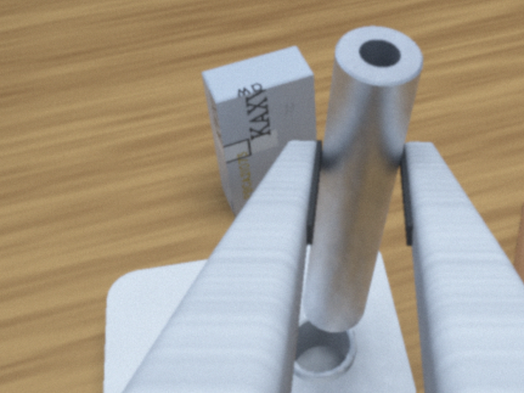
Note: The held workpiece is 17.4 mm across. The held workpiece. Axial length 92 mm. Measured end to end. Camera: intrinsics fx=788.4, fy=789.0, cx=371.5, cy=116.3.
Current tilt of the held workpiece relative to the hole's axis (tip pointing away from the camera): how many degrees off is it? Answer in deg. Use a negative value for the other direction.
1

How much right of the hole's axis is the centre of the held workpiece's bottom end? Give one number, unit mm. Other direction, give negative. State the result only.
4.4

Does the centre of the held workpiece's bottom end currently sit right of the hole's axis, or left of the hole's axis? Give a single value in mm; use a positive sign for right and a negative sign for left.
4.4

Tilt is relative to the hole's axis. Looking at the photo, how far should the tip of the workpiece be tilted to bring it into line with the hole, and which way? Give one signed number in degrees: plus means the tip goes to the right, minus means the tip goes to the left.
6°

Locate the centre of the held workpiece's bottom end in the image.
(334,304)

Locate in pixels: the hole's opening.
(320,343)

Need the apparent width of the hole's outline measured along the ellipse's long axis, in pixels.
60 px

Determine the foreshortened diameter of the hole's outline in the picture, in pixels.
54 px

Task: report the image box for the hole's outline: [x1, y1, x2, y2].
[290, 316, 350, 371]

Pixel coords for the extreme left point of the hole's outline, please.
(290,345)

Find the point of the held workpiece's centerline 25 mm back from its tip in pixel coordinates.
(343,252)

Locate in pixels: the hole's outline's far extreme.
(319,316)

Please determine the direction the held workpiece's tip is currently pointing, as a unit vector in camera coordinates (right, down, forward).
[-0.13, 0.69, 0.71]

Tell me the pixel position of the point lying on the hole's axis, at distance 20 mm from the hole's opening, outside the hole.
(318,307)

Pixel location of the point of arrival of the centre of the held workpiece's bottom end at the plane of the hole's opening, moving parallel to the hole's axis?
(335,339)

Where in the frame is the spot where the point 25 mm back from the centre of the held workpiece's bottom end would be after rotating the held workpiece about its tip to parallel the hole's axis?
(332,251)
